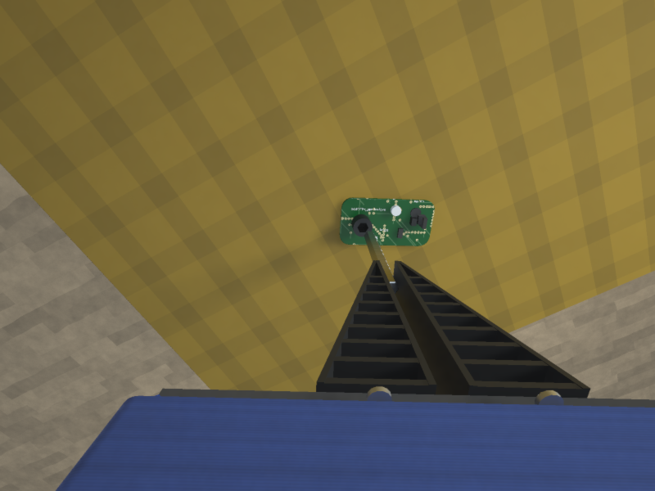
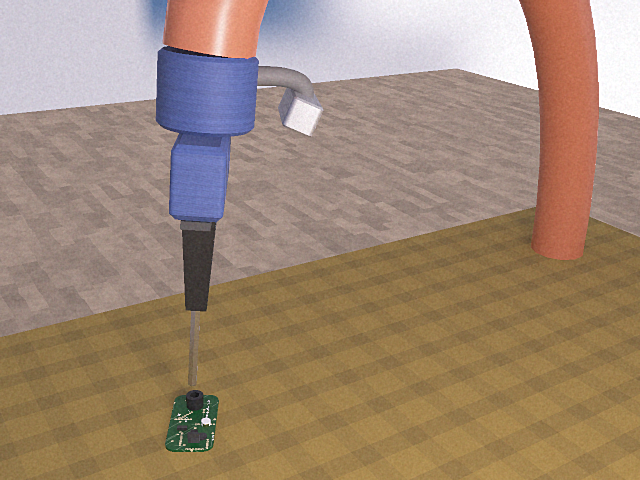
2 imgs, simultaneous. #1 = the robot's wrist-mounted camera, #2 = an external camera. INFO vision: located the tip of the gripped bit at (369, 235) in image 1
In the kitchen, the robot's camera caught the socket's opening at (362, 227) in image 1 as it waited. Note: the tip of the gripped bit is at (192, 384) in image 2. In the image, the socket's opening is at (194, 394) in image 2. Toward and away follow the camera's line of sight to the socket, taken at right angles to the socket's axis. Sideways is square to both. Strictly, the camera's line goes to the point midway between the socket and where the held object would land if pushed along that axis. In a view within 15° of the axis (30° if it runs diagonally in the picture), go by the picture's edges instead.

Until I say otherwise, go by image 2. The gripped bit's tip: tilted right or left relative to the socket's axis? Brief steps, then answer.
Tip at (192, 384)
50 mm back along its center line: (194, 327)
If it were straight, that would be at (190, 329)
The difference has a component of 5.0 px right
At about 1.31 px/mm, that's 5.0 / 1.31 = 3.8 mm
Its back end leans asin(3.8 / 50) = 4° that way, so its tip points left
Answer: left
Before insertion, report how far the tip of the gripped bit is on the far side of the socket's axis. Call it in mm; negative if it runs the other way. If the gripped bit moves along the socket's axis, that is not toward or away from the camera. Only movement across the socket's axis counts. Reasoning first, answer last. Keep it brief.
Image 2: tip at (192, 384), socket at (194, 394)
Image 1: tip at (369, 235), socket at (362, 227)
Let g be the gap along the axis, d the offset away from image 2's camera, and s the offset to the right in image 2
s ≈ -1.7 mm
In image 2 it looks 8.5 mm out along the axis: 0.82 g + 0.57 d = 8.5
In image 1 it looks 1.6 mm across the axis (right is positive): -0.92 d + 0.38 s = 1.6
Solving: g = 12.1 mm, d = -2.4 mm
Answer: -2.4
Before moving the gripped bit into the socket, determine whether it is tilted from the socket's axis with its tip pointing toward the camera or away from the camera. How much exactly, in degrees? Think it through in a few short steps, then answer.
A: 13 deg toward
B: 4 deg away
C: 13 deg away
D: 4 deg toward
Tip at (192, 384)
50 mm back along its center line: (194, 327)
If it were straight, that would be at (190, 329)
The difference has a component of 2.2 px away from the camera
At about 0.66 px/mm, that's 2.2 / 0.66 = 3.3 mm
Its back end leans asin(3.3 / 50) = 4° that way, so its tip points toward the camera
Answer: D
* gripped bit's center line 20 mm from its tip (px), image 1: (373, 245)
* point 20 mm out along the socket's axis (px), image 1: (368, 238)
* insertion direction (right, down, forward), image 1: [-0.06, -0.39, 0.92]
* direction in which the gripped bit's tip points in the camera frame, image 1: [0.01, -0.32, 0.95]
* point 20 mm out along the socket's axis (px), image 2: (193, 373)
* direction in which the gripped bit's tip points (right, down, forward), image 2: [-0.10, 0.94, 0.33]
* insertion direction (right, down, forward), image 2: [-0.03, 0.92, 0.40]
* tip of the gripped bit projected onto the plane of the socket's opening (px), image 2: (192, 396)
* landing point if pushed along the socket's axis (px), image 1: (366, 229)
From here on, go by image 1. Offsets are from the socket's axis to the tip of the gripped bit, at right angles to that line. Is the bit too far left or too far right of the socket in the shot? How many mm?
Right, 1.6 mm
